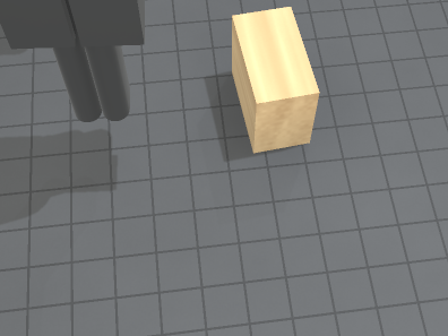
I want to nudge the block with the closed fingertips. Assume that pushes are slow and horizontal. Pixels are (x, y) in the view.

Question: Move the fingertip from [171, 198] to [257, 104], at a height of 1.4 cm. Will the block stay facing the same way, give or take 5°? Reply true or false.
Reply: false
